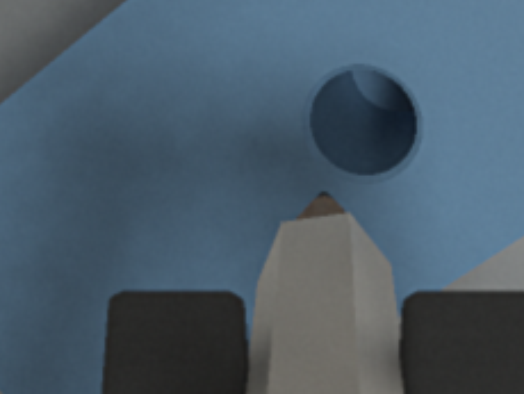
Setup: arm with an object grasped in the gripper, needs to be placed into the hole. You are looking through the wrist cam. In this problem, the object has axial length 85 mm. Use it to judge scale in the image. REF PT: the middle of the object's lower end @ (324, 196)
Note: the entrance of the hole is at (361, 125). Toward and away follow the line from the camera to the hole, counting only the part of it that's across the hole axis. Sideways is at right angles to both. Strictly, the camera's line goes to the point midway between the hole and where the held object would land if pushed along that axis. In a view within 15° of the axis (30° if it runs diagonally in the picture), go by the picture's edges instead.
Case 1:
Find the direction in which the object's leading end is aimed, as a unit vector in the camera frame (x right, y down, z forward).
[0.00, -0.39, 0.92]
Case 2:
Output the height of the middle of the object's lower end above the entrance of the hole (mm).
19.0 mm
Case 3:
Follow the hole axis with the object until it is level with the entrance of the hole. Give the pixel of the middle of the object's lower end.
(361, 133)
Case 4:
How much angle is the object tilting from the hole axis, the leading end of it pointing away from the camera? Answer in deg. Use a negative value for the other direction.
11
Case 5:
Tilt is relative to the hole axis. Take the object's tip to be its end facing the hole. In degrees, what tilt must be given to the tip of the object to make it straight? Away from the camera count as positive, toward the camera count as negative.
-11°
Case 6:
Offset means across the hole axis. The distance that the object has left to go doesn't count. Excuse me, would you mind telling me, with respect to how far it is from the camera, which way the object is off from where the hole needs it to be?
Too far from the camera
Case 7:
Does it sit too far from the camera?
Yes.
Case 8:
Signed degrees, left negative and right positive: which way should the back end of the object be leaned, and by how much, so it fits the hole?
-7°
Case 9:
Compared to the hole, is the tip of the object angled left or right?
Left.
